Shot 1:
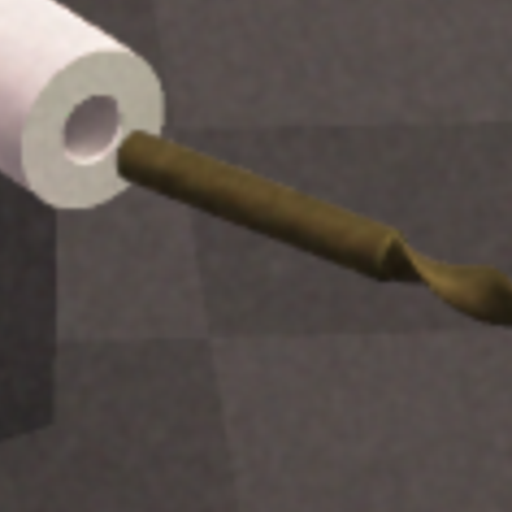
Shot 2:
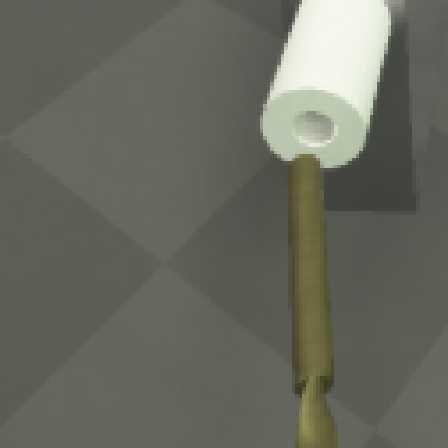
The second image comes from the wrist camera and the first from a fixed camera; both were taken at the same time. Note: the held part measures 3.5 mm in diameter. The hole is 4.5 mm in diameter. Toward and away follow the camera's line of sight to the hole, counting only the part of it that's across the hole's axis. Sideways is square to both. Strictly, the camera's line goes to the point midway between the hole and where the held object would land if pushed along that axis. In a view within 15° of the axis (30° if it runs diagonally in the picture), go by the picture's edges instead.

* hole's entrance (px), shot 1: (92, 129)
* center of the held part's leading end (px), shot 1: (128, 153)
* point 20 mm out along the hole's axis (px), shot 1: (266, 245)
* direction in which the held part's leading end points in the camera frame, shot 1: [-0.77, -0.22, 0.59]
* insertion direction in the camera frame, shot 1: [-0.56, -0.27, 0.78]
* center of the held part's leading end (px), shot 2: (303, 163)
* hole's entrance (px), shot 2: (313, 129)
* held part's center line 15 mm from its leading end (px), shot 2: (310, 305)
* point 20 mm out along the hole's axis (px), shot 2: (260, 317)
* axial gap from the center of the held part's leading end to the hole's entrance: 4 mm
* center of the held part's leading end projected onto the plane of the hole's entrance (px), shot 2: (313, 129)
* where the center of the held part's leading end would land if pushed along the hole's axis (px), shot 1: (92, 129)
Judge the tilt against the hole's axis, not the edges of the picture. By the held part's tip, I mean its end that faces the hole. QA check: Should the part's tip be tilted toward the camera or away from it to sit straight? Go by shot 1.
The tip should be tilted 12.8° away from the camera.
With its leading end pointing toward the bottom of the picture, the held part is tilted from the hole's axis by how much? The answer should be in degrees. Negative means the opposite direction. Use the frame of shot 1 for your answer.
10.2
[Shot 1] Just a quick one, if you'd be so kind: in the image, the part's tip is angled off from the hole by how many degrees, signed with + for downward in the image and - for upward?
+10.2°
